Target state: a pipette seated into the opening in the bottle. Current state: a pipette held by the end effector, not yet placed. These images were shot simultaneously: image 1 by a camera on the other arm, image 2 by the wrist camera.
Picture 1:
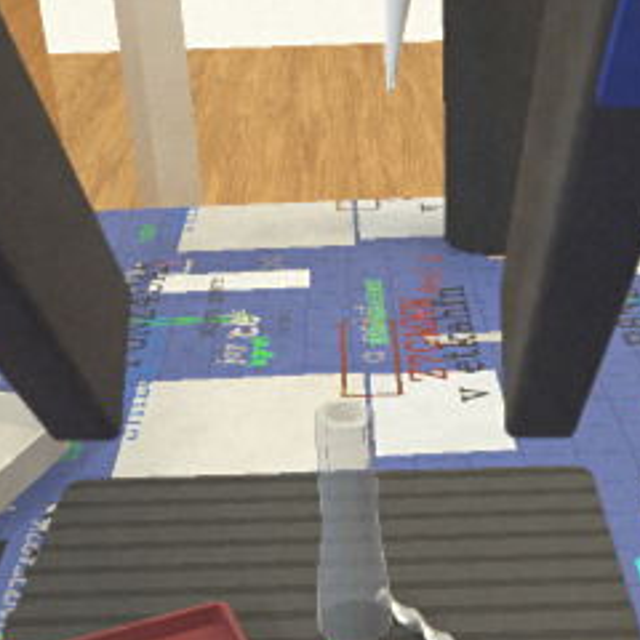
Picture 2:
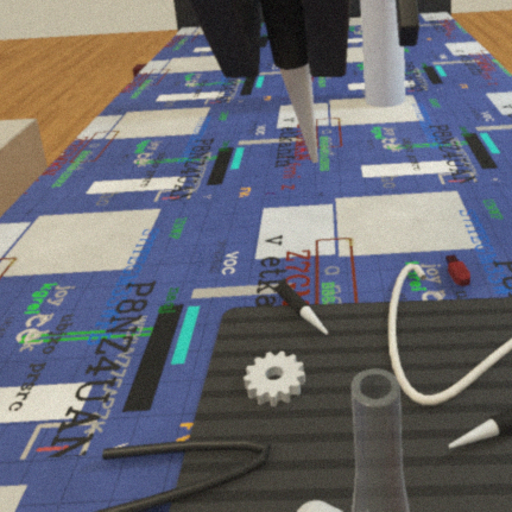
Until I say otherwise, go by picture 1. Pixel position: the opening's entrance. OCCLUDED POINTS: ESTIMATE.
(344,412)
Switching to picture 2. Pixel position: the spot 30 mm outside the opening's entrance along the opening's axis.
(372,313)
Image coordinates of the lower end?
(315,161)
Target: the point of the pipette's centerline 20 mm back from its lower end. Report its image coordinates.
(301,99)
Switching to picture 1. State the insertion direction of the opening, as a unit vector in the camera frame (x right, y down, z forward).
[0.02, 0.86, 0.51]
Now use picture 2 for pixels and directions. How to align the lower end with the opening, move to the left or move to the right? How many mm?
Right, 15.1 mm
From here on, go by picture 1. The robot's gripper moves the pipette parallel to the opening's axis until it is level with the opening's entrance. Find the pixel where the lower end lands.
(397,402)
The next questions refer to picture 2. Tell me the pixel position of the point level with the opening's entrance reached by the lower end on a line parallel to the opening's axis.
(331,399)
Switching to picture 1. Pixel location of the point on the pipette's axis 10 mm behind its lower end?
(393,46)
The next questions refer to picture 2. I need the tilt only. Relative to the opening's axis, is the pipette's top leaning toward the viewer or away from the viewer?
Toward
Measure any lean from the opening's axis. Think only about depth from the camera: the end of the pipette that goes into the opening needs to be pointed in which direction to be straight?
Toward the camera
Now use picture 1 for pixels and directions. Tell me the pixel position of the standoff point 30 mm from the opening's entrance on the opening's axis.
(339,313)
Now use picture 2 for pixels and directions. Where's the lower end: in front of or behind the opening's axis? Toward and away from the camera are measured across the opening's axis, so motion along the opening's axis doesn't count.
In front
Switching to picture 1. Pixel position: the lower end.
(389,88)
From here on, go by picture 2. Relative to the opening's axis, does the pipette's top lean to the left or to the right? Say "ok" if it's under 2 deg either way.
Left
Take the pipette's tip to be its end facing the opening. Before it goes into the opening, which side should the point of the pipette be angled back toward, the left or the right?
It should be angled back toward the left.
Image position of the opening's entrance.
(375,386)
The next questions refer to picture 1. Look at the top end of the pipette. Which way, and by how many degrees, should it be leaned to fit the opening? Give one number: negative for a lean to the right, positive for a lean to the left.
+7°
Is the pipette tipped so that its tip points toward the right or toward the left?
Its tip points toward the left.
